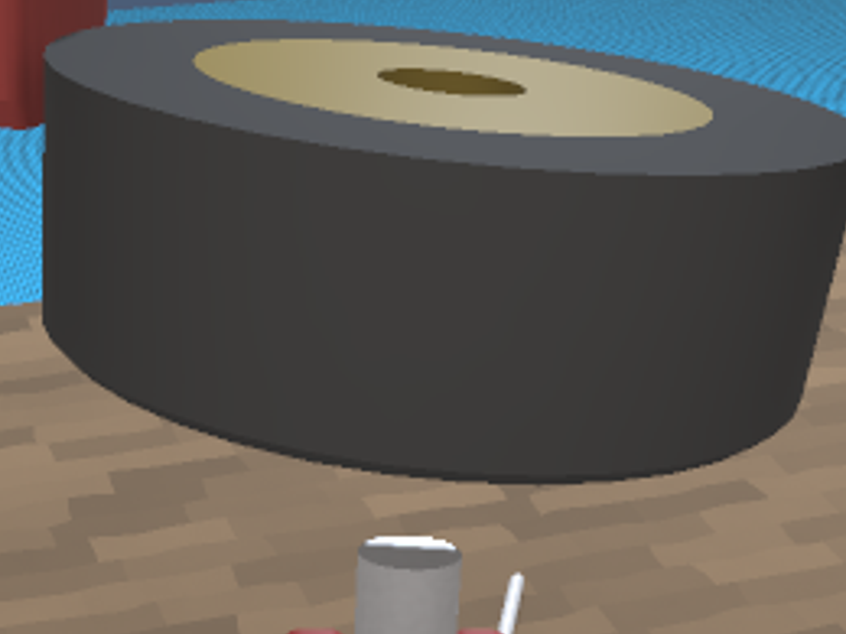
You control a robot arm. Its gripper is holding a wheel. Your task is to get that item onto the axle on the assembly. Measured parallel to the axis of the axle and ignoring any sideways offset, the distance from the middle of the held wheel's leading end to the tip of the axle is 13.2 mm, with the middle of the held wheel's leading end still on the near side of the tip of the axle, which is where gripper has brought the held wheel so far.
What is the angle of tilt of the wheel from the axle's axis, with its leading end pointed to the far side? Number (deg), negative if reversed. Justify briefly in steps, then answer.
Leading end at (417, 343)
10 mm back along its center line: (440, 166)
If it were straight, that would be at (427, 162)
The difference has a component of 1.7 px to the near side
At about 1.69 px/mm, that's 1.7 / 1.69 = 1.0 mm
Its rear end leans asin(1.0 / 10) = 6° that way, so its leading end points to the far side
=> 6
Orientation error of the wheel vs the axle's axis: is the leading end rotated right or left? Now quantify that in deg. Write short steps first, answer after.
Leading end at (417, 343)
10 mm back along its center line: (440, 166)
If it were straight, that would be at (427, 162)
The difference has a component of 13.6 px right
At about 18.25 px/mm, that's 13.6 / 18.25 = 0.7 mm
Its rear end leans asin(0.7 / 10) = 4° that way, so its leading end points left
=> Left, 4°
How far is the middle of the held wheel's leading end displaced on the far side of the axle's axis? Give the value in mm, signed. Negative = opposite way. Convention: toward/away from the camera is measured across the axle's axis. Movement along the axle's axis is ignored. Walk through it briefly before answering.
Leading end at (417, 343), axle at (409, 552)
Gap along the axis ≈ 13.2 mm
Pushed straight on, it lands at (405, 558)
Its miss has a component of 6.6 px to the near side
Scale that way ≈ 5.27 px/mm
Offset = 6.6 / 5.27 = 1.3 mm
=> -1.3
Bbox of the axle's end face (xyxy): [357, 536, 461, 569]
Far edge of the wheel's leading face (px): (425, 251)
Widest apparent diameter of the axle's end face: 104 px
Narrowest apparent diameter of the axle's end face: 33 px
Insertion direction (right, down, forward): [-0.02, 0.92, 0.39]
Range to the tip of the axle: 9.7 cm
